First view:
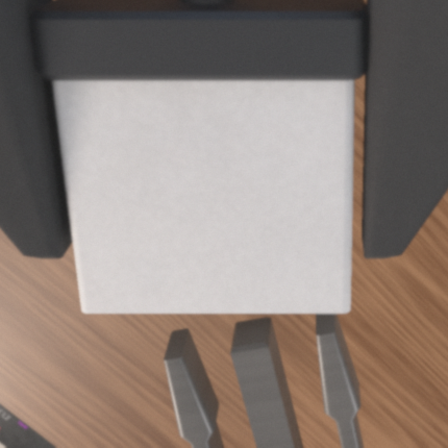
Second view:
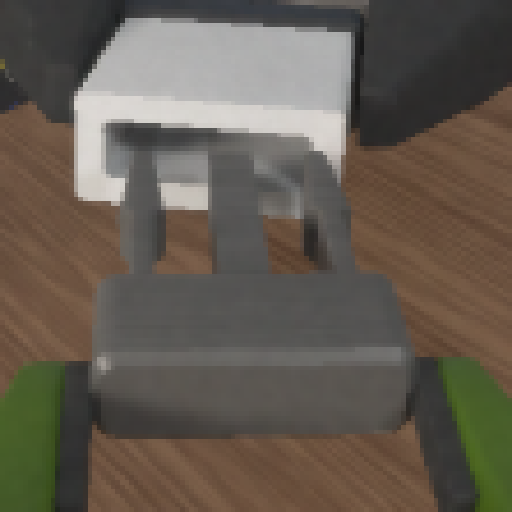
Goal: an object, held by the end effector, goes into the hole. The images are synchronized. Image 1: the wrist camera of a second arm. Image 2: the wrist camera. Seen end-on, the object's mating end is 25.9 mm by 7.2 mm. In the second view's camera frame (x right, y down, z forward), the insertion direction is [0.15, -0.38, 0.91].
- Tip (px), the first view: x=250, y=331
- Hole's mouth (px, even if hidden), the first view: x=221, y=284
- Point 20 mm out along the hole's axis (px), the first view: x=228, y=408
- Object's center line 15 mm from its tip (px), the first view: x=273, y=418
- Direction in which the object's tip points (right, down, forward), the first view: [-0.19, -0.90, -0.40]
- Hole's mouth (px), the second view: x=206, y=157
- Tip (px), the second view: x=228, y=178
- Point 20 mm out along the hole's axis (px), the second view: x=180, y=231
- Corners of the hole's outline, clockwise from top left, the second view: x=102, y=119, x=314, y=136, x=311, y=194, x=103, y=177
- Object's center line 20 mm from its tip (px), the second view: x=239, y=265
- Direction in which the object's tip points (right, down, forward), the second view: [-0.04, -0.41, 0.91]
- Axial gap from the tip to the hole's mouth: 7 mm
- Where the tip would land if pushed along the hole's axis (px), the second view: x=235, y=154
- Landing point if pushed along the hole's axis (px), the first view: x=248, y=286

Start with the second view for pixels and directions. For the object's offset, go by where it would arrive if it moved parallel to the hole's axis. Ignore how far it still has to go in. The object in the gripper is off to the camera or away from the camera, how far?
To the camera, 2 mm.

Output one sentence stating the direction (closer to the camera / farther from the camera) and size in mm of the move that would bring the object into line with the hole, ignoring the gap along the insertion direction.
Move it 2 mm farther from the camera.

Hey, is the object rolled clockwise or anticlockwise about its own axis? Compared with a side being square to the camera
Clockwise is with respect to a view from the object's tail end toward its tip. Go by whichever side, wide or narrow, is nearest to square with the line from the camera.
Clockwise

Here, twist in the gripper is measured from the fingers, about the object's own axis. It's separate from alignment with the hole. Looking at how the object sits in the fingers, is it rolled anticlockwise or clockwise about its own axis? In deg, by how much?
0°

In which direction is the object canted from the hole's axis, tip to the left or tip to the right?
Left

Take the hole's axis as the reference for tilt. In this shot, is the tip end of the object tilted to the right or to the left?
It's tilted to the left.

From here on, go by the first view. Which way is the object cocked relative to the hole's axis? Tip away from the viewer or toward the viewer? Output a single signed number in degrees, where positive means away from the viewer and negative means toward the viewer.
0
